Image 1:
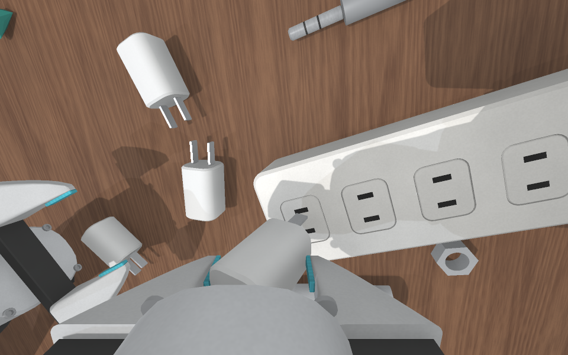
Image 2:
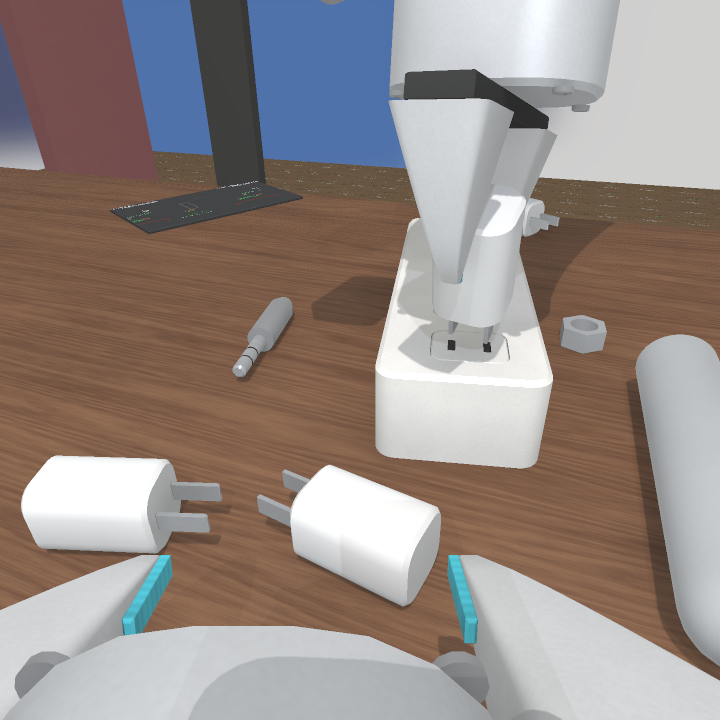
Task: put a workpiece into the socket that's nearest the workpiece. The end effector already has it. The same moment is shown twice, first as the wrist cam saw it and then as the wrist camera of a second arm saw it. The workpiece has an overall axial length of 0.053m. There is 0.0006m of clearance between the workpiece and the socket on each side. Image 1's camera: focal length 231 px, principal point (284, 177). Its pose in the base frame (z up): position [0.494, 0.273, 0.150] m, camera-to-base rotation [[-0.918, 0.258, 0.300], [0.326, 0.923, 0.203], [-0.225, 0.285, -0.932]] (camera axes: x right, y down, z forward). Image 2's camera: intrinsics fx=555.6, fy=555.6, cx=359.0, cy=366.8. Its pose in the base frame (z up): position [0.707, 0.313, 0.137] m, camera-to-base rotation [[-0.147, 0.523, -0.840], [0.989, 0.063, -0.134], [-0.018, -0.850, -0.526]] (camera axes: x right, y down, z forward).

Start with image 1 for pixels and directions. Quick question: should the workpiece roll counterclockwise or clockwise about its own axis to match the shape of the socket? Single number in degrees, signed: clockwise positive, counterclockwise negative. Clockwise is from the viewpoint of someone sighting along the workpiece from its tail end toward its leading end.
-19.3

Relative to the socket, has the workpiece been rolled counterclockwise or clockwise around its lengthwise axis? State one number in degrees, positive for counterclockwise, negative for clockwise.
-19.3

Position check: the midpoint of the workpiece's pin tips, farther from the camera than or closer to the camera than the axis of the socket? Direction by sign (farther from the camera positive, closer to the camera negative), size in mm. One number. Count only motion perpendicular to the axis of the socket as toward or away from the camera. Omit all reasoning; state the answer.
0.3

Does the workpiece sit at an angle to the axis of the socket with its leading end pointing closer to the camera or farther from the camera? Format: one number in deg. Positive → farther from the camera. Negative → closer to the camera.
-8.0

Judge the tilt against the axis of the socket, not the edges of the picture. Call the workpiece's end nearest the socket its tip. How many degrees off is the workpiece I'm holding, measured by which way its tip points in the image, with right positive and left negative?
15.9°

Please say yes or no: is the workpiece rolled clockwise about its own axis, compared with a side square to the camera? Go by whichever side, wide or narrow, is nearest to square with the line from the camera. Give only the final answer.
no
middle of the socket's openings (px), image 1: (304, 221)
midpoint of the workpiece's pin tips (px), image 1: (302, 226)
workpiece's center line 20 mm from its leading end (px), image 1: (283, 247)
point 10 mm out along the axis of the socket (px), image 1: (302, 230)
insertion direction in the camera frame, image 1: [0.22, -0.28, 0.93]
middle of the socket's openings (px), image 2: (469, 346)
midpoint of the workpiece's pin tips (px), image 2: (470, 333)
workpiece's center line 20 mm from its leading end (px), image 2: (473, 291)
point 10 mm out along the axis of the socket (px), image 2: (471, 321)
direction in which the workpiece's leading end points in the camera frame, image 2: [0.10, 0.65, 0.75]
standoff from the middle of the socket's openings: 5.4 mm
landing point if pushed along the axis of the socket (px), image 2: (469, 346)
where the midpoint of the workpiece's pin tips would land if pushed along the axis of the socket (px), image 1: (303, 221)
